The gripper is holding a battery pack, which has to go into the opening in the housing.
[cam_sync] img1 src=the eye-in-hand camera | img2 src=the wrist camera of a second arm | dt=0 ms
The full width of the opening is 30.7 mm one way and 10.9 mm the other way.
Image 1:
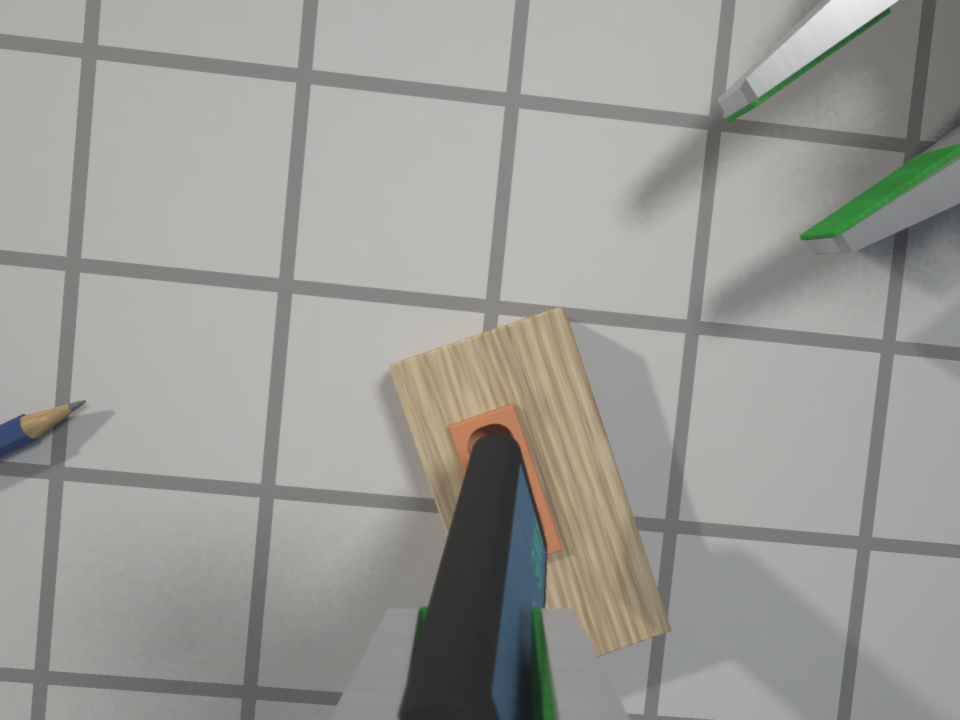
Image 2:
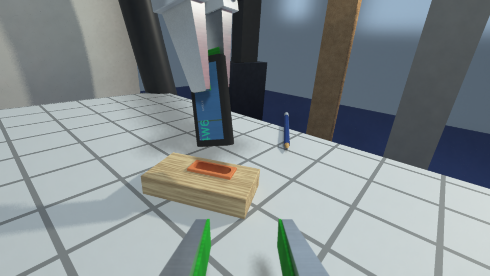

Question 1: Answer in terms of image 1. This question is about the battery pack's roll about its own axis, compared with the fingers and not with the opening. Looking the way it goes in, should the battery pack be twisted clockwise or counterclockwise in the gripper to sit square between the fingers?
It should be twisted clockwise in the gripper.

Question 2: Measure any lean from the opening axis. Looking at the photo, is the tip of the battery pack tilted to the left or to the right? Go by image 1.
To the right.

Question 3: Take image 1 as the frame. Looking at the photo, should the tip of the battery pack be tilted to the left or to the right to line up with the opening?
To the left.

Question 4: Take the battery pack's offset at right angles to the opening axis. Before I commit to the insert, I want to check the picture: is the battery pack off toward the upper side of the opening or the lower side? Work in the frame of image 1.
It's off toward the upper side in the picture.

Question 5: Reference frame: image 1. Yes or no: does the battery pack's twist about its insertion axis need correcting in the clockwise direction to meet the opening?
No

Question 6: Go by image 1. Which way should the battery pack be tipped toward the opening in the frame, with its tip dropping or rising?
dropping

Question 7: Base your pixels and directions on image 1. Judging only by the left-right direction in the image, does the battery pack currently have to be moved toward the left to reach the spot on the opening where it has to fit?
No

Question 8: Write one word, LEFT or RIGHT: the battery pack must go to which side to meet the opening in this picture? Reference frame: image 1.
RIGHT

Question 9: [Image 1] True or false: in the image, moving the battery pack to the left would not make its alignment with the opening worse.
False
